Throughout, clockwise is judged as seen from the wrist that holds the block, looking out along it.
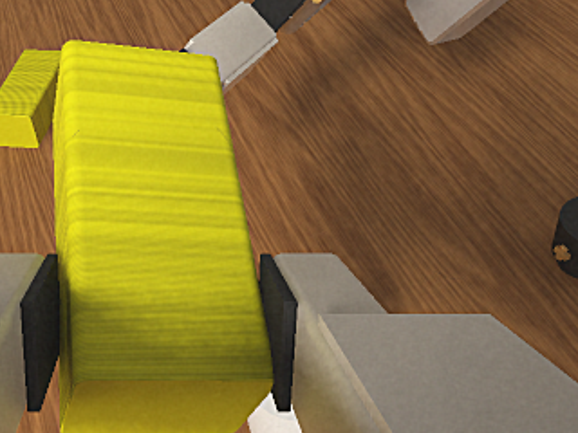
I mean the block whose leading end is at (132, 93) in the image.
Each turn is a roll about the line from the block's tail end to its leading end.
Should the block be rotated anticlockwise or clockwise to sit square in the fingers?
Anticlockwise
